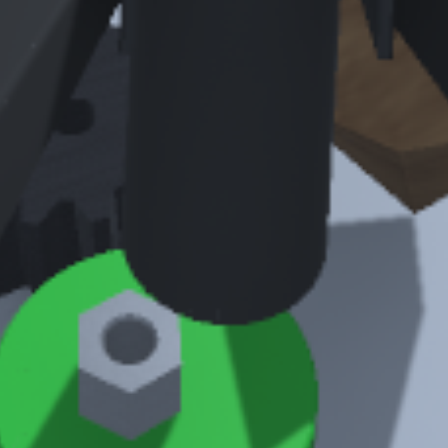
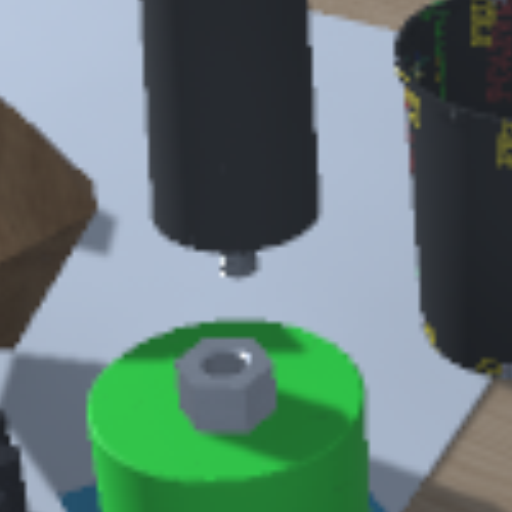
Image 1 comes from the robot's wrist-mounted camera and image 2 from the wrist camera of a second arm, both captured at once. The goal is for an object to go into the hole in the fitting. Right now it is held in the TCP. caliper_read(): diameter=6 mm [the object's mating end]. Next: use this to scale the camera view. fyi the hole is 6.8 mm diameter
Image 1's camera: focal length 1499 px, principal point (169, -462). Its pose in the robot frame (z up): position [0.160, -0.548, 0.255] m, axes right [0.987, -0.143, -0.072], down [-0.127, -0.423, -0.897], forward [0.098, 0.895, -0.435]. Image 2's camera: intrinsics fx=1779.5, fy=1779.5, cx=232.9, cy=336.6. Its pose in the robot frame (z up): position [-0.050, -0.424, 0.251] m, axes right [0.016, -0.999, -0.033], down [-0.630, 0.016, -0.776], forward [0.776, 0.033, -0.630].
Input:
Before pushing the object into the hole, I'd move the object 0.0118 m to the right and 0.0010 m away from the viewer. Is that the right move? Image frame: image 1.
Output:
No. That move goes the wrong way. Shift the object 0.0118 m to the left and 0.0010 m away from the viewer. Then push it straight in.
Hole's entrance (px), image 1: (129, 339)
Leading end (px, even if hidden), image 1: (220, 294)
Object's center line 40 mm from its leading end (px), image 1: (233, 51)
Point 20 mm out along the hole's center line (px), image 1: (129, 225)
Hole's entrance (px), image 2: (224, 362)
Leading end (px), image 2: (239, 269)
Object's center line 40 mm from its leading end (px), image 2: (225, 32)
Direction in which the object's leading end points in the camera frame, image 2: [0.05, 0.84, 0.55]
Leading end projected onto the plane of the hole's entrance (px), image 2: (243, 320)
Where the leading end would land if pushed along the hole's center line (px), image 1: (218, 348)
